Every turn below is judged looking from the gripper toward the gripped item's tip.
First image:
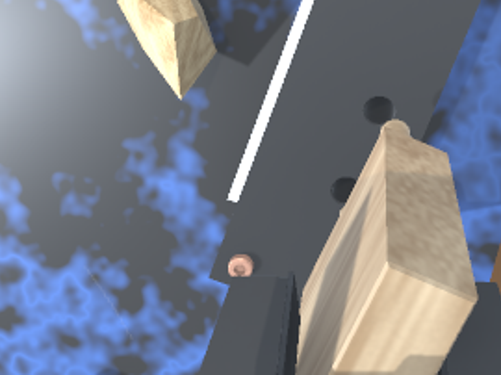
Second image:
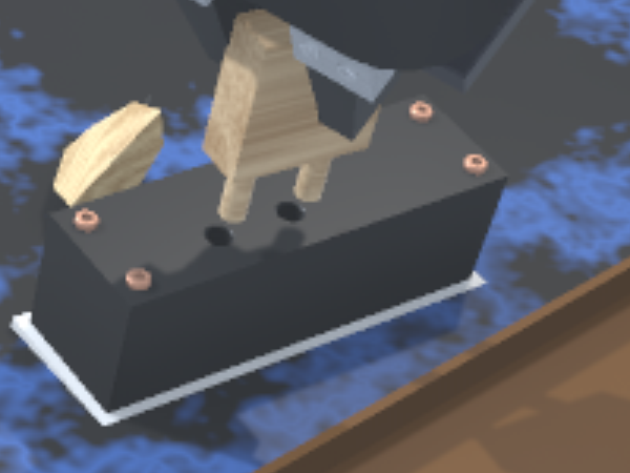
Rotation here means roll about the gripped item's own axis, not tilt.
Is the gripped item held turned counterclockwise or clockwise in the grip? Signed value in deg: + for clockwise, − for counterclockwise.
23
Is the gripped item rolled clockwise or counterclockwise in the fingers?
Clockwise
